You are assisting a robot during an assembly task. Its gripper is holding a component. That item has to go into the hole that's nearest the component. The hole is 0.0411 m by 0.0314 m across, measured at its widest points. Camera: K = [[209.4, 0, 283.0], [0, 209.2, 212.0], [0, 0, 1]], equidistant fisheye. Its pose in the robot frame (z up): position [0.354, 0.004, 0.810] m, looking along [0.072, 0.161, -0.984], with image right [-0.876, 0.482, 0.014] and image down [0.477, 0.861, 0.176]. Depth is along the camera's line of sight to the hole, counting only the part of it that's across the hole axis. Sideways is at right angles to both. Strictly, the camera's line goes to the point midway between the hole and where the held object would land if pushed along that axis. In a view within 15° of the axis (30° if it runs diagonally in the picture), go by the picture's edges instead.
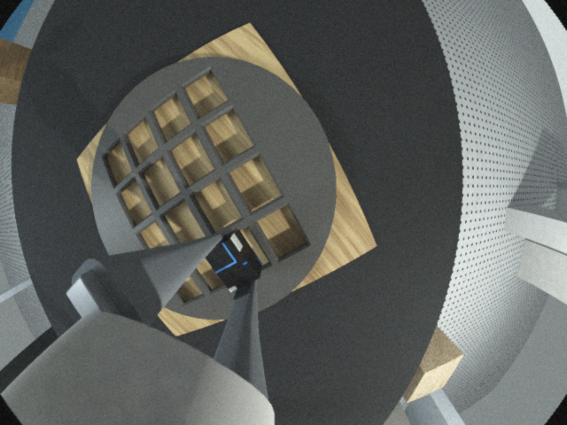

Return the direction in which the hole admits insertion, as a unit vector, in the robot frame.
[0.00, 0.00, -1.00]
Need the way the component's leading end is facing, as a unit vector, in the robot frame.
[-0.04, -0.03, -1.00]
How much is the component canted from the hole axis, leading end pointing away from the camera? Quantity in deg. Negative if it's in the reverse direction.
-3
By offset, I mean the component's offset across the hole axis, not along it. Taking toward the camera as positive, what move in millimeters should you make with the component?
-2.6 mm
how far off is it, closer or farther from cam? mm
closer, 2.6 mm
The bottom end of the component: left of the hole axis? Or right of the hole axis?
left
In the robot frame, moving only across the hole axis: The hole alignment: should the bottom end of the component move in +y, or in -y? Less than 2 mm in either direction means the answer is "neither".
+y
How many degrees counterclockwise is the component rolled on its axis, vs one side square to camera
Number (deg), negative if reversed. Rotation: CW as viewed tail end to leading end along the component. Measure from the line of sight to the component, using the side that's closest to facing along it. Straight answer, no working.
-30
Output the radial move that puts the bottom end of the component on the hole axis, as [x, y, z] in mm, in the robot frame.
[-1.0, 6.2, 0.0]
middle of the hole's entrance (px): (244, 253)
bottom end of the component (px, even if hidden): (237, 253)
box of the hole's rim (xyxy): [218, 227, 269, 277]
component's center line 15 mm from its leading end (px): (233, 261)
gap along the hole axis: 12.7 mm
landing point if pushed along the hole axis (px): (239, 248)
